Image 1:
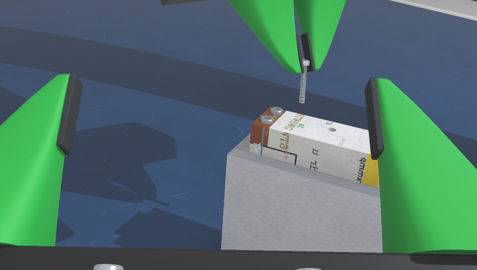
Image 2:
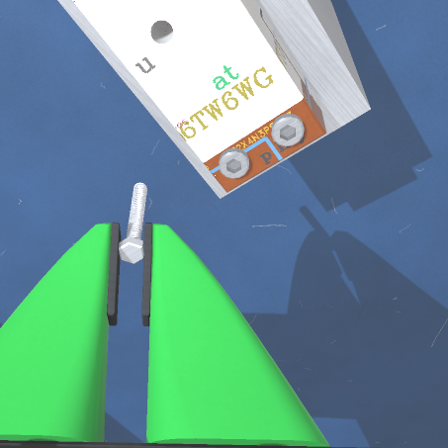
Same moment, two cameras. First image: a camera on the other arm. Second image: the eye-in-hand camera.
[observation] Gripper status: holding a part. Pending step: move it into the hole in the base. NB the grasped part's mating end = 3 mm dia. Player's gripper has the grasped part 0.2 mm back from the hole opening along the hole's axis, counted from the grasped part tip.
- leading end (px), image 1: x=301, y=102
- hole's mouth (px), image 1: x=331, y=129
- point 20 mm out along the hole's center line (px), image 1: x=338, y=88
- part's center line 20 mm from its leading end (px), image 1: x=304, y=65
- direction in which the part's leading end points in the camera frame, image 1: [-0.01, 0.90, 0.43]
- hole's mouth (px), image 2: x=161, y=32
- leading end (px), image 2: x=140, y=188
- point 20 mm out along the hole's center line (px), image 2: x=148, y=75
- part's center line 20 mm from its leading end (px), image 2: x=132, y=246
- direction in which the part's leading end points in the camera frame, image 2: [0.06, -0.69, 0.72]
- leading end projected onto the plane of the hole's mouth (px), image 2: x=140, y=187
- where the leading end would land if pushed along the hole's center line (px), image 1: x=301, y=102

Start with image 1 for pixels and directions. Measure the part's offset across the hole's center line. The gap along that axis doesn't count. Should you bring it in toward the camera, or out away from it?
In toward the camera

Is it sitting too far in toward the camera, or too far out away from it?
Too far out away from it

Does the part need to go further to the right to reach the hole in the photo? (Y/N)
Y

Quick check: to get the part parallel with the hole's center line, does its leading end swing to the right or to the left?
left

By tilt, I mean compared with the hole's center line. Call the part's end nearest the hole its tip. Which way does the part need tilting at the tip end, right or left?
Left
